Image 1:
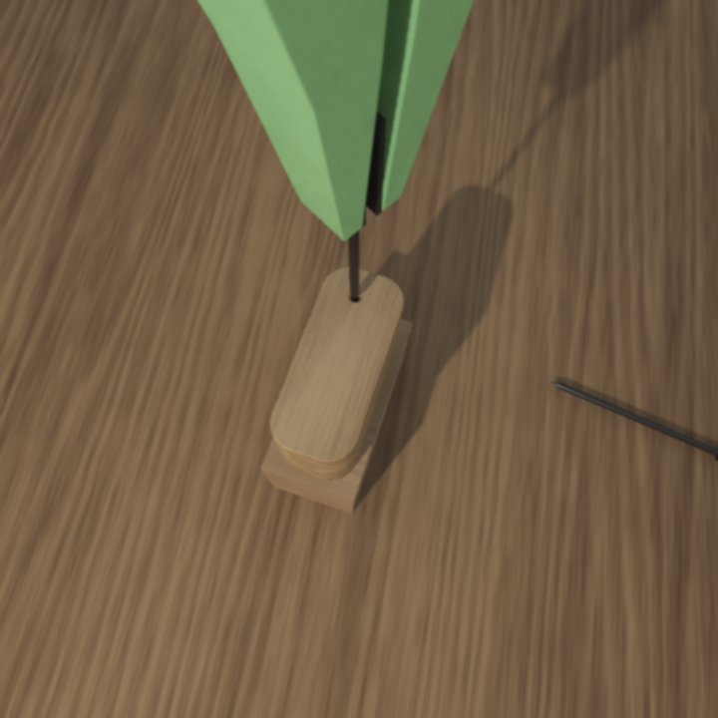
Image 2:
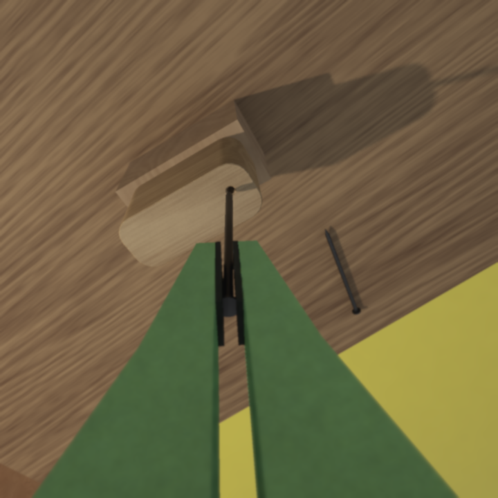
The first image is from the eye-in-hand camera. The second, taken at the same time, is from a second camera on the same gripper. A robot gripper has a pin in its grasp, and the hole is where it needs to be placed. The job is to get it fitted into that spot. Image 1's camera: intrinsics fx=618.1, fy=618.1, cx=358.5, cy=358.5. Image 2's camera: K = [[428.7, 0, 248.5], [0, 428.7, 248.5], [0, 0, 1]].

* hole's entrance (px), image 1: (355, 296)
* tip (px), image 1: (354, 298)
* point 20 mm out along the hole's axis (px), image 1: (356, 265)
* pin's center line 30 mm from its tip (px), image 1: (353, 251)
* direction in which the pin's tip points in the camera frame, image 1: [0.00, 0.32, 0.95]
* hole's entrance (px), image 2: (230, 190)
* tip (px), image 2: (229, 191)
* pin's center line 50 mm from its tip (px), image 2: (228, 258)
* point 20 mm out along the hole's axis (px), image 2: (232, 212)
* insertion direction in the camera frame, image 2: [-0.07, -0.51, 0.86]
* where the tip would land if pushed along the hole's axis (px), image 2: (229, 191)
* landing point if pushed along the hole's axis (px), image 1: (354, 298)

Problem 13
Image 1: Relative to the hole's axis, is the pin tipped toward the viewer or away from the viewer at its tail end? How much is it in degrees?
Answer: toward, 1 degree

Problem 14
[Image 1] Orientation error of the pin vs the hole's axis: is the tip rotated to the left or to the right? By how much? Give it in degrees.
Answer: right, 1 degree

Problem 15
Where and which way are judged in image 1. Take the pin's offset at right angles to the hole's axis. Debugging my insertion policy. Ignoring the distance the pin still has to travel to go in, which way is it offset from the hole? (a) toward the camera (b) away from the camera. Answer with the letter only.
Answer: a

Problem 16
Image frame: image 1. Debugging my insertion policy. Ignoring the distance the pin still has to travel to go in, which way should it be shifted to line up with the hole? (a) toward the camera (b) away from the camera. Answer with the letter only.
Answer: b

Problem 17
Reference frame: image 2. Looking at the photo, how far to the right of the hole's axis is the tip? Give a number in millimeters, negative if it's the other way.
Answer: -1

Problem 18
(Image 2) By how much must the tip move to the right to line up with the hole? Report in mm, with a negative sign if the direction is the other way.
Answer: 1

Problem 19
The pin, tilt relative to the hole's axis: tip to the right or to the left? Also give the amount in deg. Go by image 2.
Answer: right, 2 degrees

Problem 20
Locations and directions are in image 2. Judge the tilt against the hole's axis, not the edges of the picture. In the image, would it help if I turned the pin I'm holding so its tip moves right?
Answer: No
